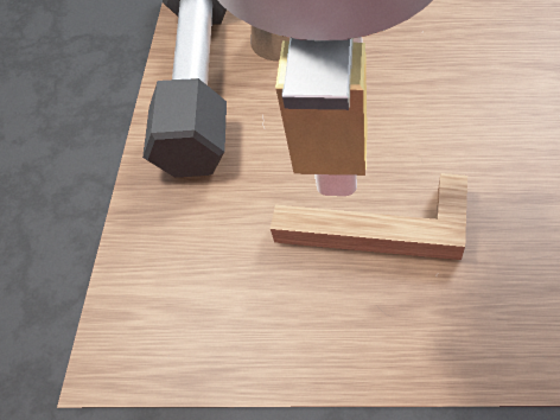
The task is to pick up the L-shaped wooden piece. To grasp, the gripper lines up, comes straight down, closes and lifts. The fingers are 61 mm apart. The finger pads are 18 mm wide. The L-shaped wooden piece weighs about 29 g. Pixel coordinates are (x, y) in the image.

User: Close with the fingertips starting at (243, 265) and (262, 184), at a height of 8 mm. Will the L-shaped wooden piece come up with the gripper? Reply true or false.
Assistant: false
